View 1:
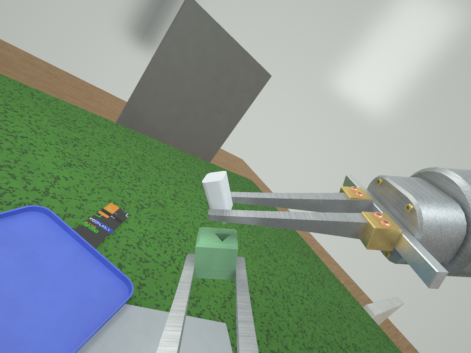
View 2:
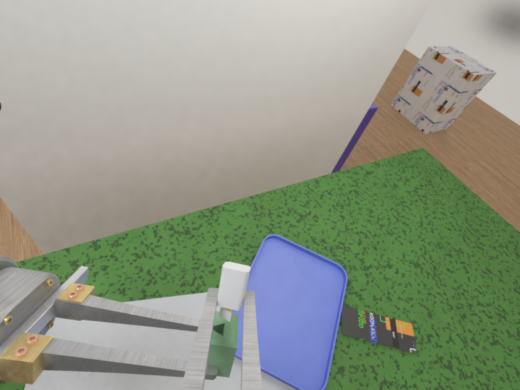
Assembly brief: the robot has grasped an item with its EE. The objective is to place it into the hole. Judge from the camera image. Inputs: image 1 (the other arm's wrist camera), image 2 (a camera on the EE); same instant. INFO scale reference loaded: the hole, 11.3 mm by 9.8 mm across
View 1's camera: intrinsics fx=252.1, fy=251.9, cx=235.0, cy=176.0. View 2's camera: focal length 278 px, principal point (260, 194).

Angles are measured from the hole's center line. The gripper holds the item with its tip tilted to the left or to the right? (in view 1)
The tip is tilted to the right.
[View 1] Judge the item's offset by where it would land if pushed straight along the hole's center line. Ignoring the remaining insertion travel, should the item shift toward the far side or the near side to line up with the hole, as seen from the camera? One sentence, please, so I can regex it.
It should shift toward the near side.
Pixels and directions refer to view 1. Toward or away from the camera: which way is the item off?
Away from the camera
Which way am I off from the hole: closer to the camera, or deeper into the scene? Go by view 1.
Deeper into the scene.
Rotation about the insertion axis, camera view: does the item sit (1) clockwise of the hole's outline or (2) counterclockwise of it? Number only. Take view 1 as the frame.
1
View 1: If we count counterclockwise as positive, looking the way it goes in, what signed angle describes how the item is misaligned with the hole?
-10°
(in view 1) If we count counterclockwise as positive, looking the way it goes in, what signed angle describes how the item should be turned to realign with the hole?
10°
